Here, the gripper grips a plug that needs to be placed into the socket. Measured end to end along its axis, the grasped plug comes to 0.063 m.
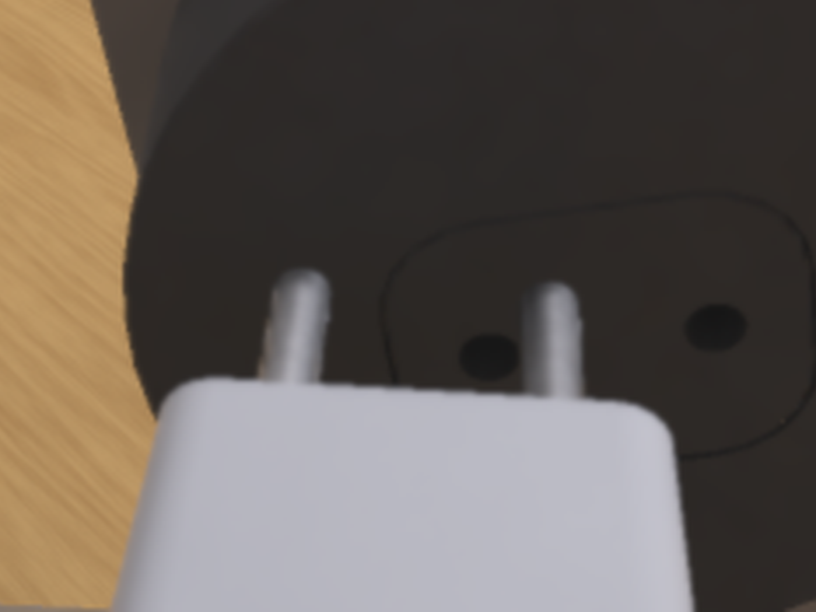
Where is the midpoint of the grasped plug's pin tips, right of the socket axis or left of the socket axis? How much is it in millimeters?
Left, 14 mm
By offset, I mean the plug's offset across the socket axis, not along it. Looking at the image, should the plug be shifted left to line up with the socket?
No
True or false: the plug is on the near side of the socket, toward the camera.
True
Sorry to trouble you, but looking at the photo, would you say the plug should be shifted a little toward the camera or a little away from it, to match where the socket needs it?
away
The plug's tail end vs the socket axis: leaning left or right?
Left
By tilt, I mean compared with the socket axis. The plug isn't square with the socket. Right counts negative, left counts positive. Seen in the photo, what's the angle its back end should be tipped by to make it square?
-5°
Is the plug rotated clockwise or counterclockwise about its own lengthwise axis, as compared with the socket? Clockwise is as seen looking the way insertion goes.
Clockwise
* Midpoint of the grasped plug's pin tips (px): [425, 293]
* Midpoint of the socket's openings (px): [602, 342]
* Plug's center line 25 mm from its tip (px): [407, 576]
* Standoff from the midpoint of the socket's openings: 6 mm
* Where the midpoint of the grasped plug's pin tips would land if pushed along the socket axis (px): [422, 241]
